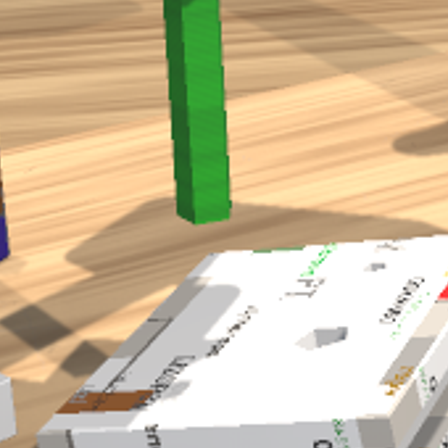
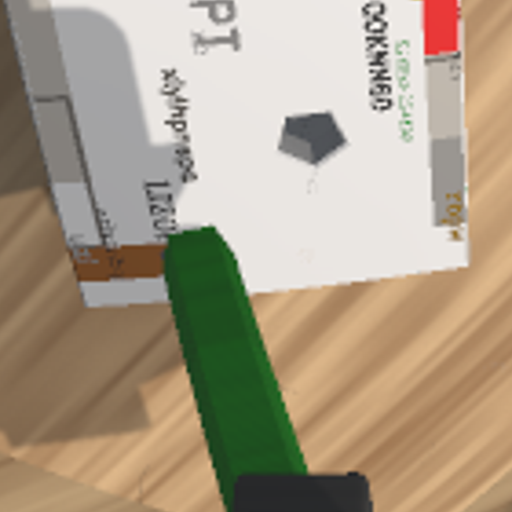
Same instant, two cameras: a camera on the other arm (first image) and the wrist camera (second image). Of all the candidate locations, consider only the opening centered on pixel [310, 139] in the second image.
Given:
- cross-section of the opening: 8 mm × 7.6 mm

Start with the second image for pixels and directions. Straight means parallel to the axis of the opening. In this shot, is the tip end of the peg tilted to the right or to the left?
It's tilted to the left.

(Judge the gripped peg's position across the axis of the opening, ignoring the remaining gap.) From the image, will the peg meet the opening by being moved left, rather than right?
No
